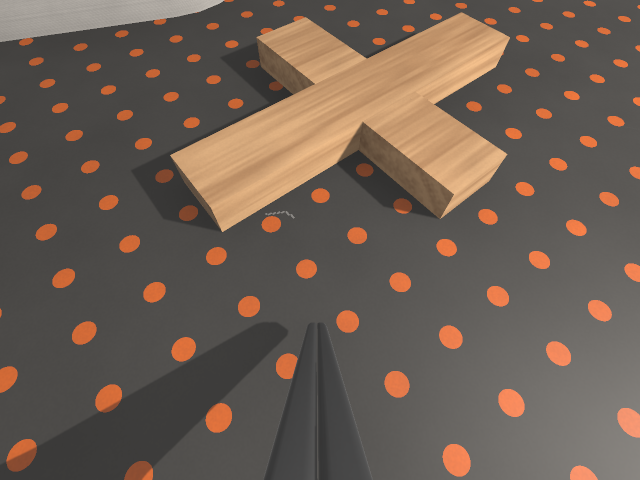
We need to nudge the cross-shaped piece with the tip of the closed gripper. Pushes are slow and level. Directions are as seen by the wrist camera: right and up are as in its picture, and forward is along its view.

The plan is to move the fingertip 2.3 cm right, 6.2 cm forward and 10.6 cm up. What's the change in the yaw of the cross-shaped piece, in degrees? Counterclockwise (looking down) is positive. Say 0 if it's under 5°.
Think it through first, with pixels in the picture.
The push goes from (316, 327) to (366, 67).
In the picture, it goes mostly up.
The center of mass is at (362, 103).
The push's line passes through the center of mass.
Pushing up, through the center of mass, slides it with almost no turn.
Answer: 0

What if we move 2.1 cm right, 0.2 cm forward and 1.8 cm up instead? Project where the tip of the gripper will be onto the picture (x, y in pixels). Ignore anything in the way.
(388, 263)

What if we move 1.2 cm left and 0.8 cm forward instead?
(276, 320)

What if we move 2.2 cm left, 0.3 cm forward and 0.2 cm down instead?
(242, 331)
